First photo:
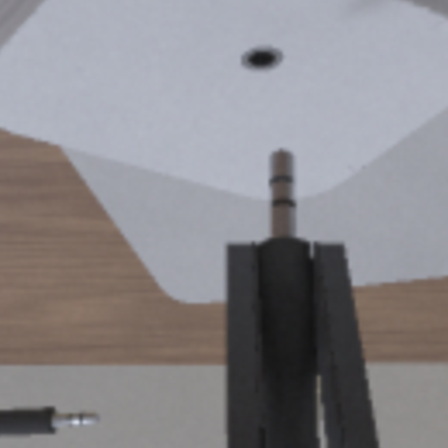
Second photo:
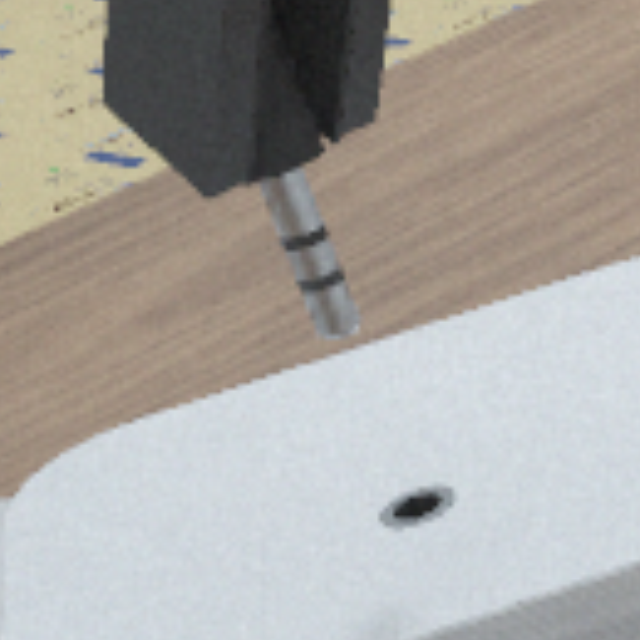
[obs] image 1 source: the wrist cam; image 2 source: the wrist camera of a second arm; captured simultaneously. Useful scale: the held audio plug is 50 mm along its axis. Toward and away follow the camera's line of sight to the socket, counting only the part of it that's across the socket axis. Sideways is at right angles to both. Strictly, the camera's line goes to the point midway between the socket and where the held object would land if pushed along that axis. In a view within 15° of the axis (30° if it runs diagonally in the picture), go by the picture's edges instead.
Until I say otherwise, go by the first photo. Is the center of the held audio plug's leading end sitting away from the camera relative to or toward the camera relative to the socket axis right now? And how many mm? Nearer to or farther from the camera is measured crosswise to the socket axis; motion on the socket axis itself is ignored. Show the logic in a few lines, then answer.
The first photo: tip at [281, 152], socket at [262, 58]
The second photo: tip at [341, 333], socket at [417, 507]
Let g be the gap along the axis, d the offset away from the first photo's camera, and s the offset to the right in the first photo
s ≈ 1.4 mm
In the first photo it looks 13.3 mm out along the axis: 0.83 g + 0.56 d = 13.3
In the second photo it looks -0.4 mm across the axis (right is positive): -0.57 d - 0.82 s = -0.4
Solving: g = 16.9 mm, d = -1.3 mm
=> toward, 1.3 mm
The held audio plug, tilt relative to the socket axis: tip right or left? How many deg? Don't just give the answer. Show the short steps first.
Tip at [281, 152]
30 mm back along its center line: [287, 365]
If it were straight, that would be at [302, 358]
The difference has a component of 16.2 px left
At about 7.86 px/mm, that's 16.2 / 7.86 = 2.1 mm
Its tail end leans asin(2.1 / 30) = 4° that way, so its tip points right
=> right, 4°
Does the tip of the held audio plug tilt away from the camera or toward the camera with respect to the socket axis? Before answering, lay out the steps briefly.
Tip at [281, 152]
30 mm back along its center line: [287, 365]
If it were straight, that would be at [302, 358]
The difference has a component of 6.3 px away from the camera
At about 3.02 px/mm, that's 6.3 / 3.02 = 2.1 mm
Its tail end leans asin(2.1 / 30) = 4° that way, so its tip points toward the camera
=> toward
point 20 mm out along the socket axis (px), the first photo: [273, 177]
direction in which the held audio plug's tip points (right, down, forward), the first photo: [0.00, -0.83, 0.55]
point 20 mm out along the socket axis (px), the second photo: [328, 288]
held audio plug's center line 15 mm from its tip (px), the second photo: [271, 151]
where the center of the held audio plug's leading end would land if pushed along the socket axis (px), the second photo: [417, 518]
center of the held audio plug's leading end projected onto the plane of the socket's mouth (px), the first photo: [271, 52]
